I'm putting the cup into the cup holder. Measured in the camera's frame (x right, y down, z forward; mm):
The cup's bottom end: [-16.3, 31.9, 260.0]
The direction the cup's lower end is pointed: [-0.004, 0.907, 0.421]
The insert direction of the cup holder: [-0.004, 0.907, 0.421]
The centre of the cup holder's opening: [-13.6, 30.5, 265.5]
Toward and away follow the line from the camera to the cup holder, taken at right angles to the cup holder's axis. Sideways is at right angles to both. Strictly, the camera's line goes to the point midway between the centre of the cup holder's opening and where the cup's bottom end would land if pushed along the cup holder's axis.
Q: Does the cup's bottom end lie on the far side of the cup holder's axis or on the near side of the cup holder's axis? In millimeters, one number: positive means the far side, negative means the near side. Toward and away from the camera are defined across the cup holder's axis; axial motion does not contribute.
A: -5.4
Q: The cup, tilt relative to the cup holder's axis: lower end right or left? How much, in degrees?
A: 0°
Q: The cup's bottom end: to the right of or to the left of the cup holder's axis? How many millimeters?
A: Left, 3.0 mm
